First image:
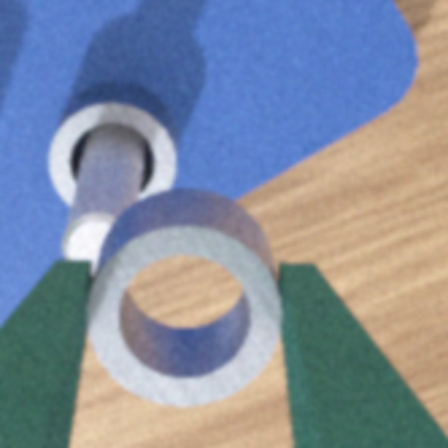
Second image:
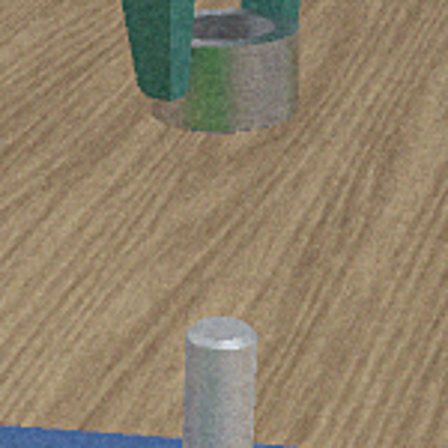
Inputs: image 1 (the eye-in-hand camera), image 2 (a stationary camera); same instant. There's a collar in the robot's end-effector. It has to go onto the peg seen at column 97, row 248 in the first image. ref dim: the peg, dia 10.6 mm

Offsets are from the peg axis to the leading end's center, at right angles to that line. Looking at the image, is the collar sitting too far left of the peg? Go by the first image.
No
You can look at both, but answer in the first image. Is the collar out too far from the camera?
No
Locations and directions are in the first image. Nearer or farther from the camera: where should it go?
farther
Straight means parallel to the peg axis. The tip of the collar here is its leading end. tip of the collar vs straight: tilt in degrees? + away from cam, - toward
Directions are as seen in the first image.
+3°
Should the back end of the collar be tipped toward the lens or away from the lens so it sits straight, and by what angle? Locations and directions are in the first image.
Away from the lens, 3°
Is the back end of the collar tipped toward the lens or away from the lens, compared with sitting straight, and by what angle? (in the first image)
Toward the lens, 3°
